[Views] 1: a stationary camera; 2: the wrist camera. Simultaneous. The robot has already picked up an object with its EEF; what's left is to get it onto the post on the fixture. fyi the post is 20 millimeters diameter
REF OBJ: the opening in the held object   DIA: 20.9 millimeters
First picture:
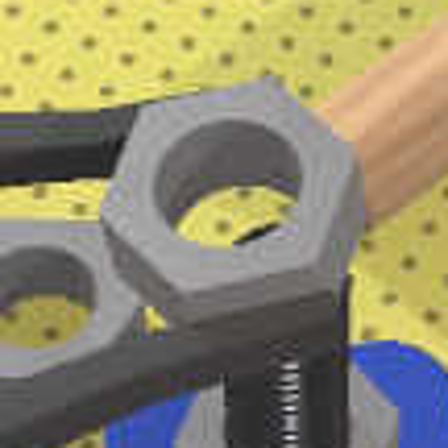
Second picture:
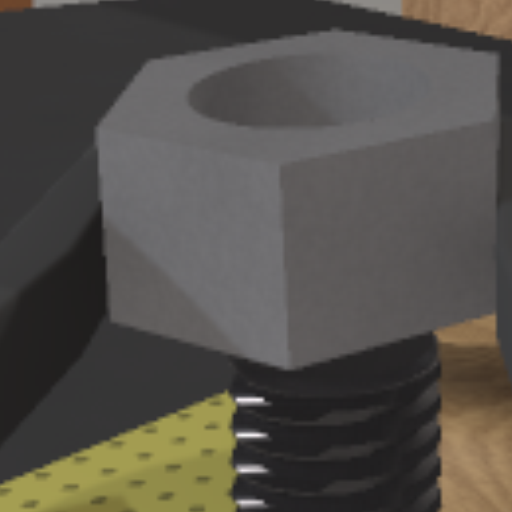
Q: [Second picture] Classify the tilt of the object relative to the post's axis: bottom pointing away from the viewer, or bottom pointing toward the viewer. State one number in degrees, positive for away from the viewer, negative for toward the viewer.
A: 6

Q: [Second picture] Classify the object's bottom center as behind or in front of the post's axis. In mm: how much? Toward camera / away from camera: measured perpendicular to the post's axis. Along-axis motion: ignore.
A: 6 mm in front

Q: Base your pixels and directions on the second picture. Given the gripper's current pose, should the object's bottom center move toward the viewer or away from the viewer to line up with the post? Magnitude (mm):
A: 6 mm away

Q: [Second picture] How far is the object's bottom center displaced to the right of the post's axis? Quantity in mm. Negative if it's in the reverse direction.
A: -1

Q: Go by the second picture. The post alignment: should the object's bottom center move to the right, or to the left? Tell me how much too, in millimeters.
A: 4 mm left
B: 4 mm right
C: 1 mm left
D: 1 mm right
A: D
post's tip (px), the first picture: [284, 275]
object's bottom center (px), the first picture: [243, 247]
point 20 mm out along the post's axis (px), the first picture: [282, 201]
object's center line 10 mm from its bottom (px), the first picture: [234, 209]
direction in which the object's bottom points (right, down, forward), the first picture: [0.11, 0.51, 0.85]
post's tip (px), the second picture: [335, 342]
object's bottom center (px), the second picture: [319, 272]
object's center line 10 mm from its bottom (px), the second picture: [314, 165]
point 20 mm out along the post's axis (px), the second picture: [333, 130]
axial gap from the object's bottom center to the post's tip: 9 mm
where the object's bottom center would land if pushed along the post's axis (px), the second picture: [320, 365]
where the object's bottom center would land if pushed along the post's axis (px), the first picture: [244, 278]

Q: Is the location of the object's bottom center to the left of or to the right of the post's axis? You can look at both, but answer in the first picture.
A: left
